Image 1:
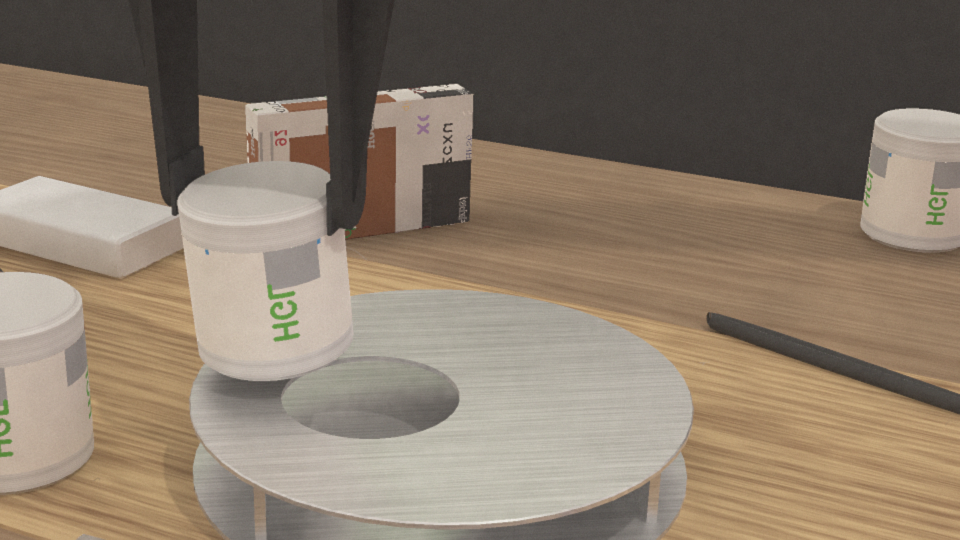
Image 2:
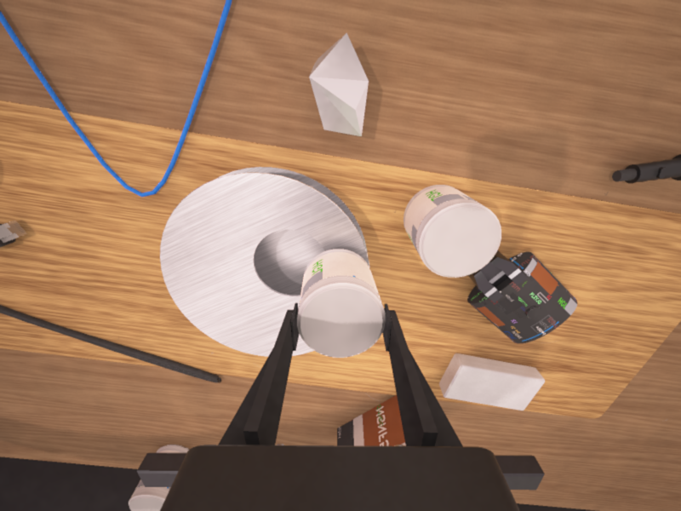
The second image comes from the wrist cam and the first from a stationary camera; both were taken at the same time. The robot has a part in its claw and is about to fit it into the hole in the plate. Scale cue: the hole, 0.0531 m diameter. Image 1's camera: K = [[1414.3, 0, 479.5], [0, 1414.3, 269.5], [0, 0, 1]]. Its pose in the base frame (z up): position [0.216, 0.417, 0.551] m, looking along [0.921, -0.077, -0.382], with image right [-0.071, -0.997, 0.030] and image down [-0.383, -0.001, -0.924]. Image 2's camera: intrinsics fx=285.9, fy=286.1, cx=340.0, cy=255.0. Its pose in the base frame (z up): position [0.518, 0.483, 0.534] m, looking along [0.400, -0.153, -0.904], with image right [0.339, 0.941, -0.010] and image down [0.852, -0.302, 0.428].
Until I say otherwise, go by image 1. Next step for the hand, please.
Swing the part's back end 4.4° to the right, pivoting on its leading end. Move the part 28.0 mm to the right and 19.4 mm nearer to the camera. Then slide it straight in.
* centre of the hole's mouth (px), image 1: [371, 395]
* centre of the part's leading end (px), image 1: [277, 346]
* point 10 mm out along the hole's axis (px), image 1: [371, 365]
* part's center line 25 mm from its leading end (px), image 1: [268, 272]
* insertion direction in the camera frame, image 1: [-0.03, 0.92, 0.38]
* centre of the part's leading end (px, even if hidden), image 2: [337, 279]
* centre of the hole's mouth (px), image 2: [290, 264]
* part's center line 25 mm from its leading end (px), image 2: [339, 298]
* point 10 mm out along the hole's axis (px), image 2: [288, 271]
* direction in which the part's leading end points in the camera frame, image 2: [-0.05, -0.37, 0.93]
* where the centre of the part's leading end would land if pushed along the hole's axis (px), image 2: [337, 274]
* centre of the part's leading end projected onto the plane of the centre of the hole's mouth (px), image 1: [277, 368]
